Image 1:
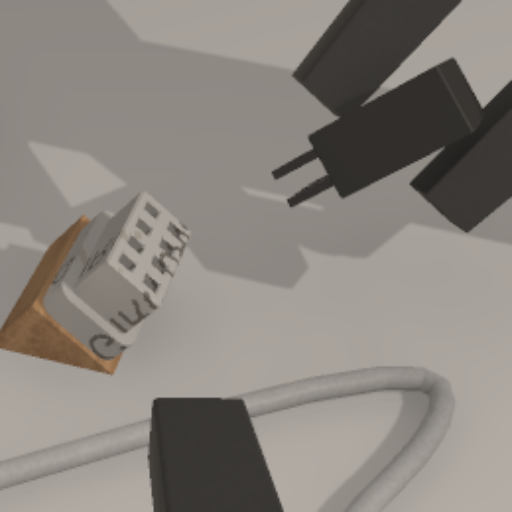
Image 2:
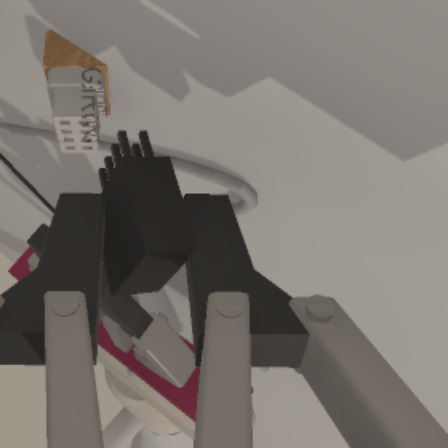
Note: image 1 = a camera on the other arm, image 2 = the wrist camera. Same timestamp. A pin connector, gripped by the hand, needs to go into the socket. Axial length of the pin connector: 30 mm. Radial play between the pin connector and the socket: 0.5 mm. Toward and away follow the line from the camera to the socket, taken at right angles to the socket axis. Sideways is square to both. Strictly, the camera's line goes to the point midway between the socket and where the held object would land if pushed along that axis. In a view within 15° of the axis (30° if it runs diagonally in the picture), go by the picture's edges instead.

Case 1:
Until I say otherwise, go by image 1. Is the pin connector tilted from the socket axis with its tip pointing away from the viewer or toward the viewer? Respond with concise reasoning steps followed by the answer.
If it were straight, the pin connector would be seen about 63° from end-on
It's seen about 74° from end-on
Its rear end leans 74 - 63 = 11° away from the viewer, so its tip points toward the viewer
Final answer: Toward
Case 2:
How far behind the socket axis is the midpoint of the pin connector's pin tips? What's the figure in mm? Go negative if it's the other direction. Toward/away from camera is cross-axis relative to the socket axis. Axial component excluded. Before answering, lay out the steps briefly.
Image 1: tip at [293, 182], socket at [152, 244]
Image 2: tip at [121, 151], socket at [76, 136]
Let g be the gap along the axis, d the offset away from image 1's camera, and s the offset downward in image 1
s ≈ 6.6 mm
In image 1 it looks 24.6 mm out along the axis: 0.83 g + 0.56 d - 0.01 s = 24.6
In image 2 it looks 2.8 mm out along the axis: 0.9 g - 0.44 d + 0.08 s = 2.8
Solving: g = 14.0 mm, d = 23.4 mm
Final answer: 23.4
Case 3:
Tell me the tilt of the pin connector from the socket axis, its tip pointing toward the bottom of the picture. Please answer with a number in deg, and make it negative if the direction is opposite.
-11
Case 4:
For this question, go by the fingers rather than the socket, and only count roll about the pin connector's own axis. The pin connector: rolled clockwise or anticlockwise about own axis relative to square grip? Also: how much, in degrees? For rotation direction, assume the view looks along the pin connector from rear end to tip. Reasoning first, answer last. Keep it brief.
Across its tip, its midline runs from [283, 164] to [303, 199]
Square in the fingers, that would run from [282, 166] to [303, 197]
So it's rolled about 19° clockwise
Final answer: Clockwise, 19°
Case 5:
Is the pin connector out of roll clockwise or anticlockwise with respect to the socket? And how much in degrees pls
Clockwise, 20°
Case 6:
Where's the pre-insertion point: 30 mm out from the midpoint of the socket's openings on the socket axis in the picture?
[286, 132]
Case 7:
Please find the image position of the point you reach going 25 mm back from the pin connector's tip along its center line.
[433, 107]
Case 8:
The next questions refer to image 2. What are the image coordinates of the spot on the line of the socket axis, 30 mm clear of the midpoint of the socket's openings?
[70, 244]
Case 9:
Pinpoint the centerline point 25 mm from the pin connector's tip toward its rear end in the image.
[147, 252]
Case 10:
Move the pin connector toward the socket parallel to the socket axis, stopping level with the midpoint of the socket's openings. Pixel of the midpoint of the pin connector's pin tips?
[122, 99]
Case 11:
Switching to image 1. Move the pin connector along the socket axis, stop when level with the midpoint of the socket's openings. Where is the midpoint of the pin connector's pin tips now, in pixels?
[236, 227]
